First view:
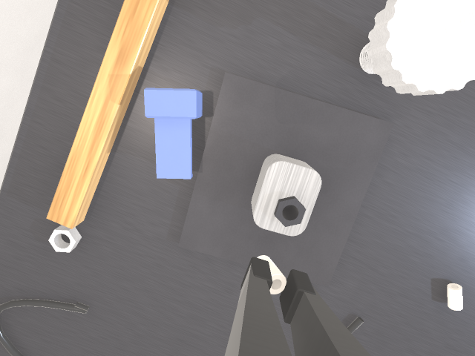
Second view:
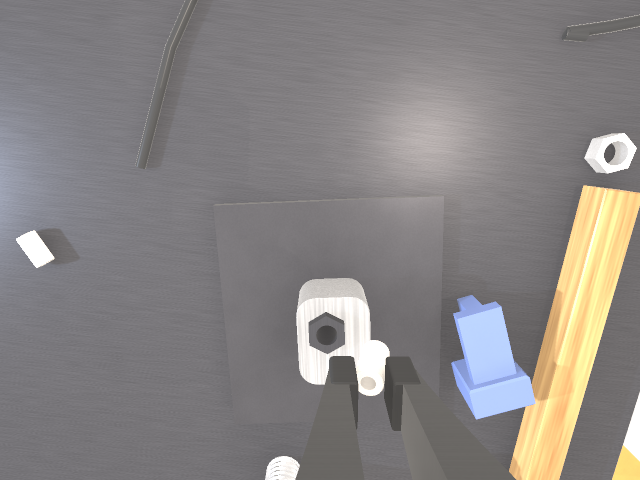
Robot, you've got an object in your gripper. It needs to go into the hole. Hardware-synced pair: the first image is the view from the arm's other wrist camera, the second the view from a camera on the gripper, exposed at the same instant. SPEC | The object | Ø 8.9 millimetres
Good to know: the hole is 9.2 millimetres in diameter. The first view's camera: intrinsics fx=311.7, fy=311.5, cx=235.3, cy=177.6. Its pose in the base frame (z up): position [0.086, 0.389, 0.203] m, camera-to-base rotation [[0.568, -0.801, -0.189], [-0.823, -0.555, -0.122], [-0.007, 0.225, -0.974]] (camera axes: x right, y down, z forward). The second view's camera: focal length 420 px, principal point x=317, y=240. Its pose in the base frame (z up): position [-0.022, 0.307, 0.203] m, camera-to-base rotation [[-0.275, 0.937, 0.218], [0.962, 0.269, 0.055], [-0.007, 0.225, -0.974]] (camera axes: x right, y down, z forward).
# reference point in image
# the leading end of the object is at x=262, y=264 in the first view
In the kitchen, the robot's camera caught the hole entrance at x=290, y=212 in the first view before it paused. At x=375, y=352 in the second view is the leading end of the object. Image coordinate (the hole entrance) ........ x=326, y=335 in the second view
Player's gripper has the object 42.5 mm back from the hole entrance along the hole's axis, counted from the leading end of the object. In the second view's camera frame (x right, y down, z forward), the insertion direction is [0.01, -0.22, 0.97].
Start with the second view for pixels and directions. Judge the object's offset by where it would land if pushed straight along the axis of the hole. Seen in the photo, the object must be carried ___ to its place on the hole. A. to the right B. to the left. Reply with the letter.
B

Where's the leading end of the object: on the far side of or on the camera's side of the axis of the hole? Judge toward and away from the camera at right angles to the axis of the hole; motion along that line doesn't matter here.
camera's side

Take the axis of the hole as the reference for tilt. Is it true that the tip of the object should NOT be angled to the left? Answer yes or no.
no

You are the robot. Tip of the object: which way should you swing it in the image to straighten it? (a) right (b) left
b
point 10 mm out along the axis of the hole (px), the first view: x=293, y=219
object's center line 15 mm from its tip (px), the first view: x=275, y=282
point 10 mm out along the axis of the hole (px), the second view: x=327, y=346
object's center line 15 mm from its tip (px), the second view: x=368, y=380
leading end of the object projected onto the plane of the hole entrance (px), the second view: x=362, y=303
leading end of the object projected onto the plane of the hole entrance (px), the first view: x=256, y=227

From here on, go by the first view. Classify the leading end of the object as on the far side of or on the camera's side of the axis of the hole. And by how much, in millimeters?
far side, 2.8 mm
